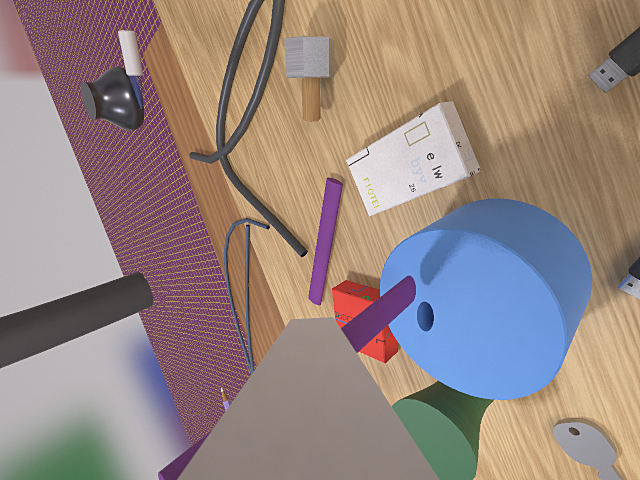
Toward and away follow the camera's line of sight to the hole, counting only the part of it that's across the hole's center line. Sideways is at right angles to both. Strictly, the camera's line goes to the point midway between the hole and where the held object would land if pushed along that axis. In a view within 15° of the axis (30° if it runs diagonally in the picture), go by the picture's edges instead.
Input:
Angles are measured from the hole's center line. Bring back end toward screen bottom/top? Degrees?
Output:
Toward screen top, 2°

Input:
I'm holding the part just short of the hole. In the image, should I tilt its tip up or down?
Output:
Down

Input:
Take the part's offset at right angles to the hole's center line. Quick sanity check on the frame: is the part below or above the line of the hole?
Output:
Above

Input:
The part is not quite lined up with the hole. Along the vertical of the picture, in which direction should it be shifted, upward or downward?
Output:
Downward

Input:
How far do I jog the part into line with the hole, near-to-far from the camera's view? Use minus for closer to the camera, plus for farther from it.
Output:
+10.0 mm

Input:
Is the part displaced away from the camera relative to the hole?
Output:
No

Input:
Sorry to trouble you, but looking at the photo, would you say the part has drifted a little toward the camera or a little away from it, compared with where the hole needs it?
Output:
toward
